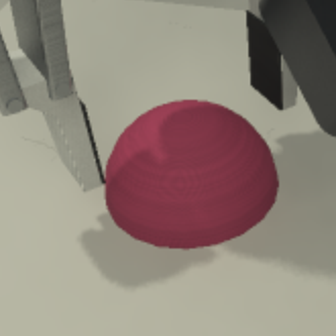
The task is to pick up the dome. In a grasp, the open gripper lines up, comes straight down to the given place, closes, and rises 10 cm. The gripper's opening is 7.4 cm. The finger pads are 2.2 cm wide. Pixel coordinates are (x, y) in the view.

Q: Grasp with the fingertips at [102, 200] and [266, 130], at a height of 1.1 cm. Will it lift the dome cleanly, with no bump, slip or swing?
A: Yes.
